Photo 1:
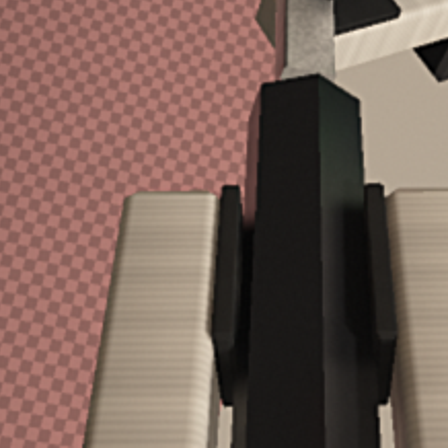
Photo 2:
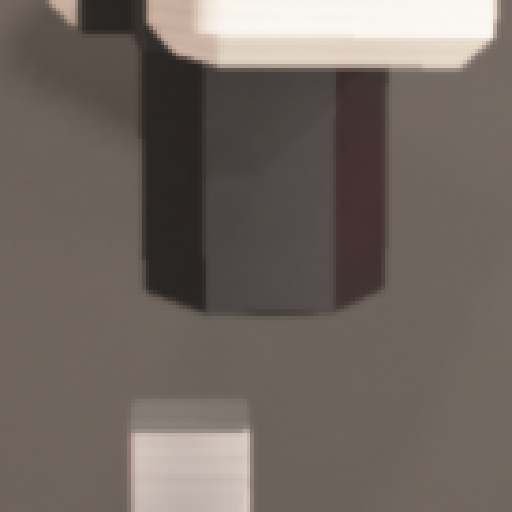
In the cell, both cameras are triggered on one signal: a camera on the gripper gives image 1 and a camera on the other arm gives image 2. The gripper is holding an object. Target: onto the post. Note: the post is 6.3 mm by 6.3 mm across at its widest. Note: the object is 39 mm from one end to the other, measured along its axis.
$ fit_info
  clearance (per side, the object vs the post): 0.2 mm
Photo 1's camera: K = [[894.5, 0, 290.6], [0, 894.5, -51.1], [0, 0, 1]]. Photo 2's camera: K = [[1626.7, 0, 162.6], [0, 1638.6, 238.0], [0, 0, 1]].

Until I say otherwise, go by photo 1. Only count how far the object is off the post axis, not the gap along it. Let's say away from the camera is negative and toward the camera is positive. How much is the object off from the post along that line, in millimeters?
+4.2 mm
